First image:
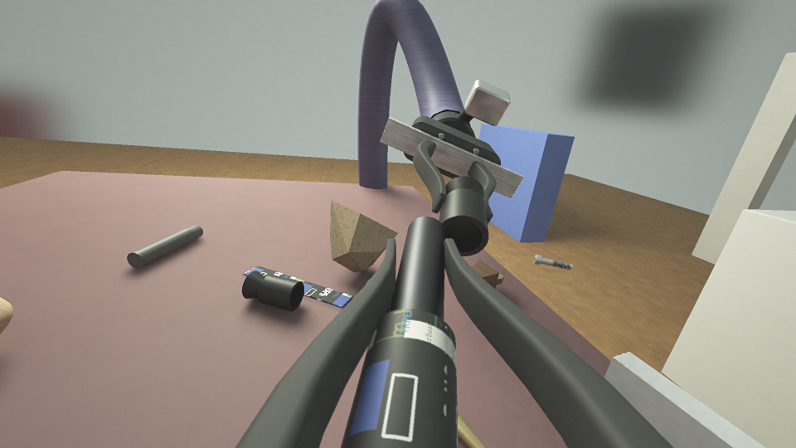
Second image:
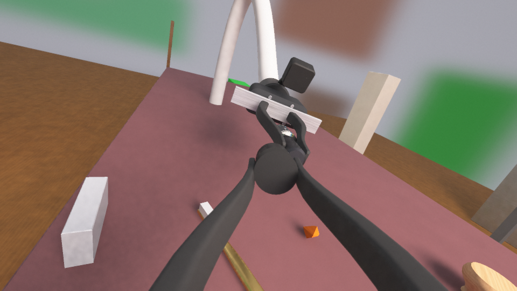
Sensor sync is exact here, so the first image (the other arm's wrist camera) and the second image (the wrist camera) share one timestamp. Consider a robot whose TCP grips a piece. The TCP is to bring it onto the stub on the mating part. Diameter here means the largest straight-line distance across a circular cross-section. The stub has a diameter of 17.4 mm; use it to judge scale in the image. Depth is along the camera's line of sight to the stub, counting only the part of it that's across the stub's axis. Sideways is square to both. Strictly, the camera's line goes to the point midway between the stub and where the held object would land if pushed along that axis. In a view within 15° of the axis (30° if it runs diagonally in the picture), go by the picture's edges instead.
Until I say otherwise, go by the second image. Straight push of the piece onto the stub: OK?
Not yet. Tilt the piece's tail end 5 degrees away from the camera, pivoting on its leading end. Move the piece 16.0 mm right and 7.8 mm away from the camera. Then slide it straight on.
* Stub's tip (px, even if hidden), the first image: (426, 231)
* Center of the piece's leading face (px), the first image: (462, 237)
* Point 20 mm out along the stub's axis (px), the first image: (429, 211)
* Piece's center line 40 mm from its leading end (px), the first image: (463, 196)
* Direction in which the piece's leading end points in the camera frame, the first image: [-0.17, 0.55, -0.81]
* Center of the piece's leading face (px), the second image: (272, 159)
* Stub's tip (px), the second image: (295, 159)
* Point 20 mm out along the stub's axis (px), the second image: (299, 167)
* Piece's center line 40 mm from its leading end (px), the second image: (275, 172)
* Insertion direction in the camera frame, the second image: [0.00, -0.20, 0.98]
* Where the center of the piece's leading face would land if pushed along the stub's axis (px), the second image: (272, 157)
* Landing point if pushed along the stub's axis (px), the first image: (462, 243)
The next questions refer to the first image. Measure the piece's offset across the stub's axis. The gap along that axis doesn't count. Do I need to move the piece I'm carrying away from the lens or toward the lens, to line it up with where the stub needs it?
I need to move it toward the lens.
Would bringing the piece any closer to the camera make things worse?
No
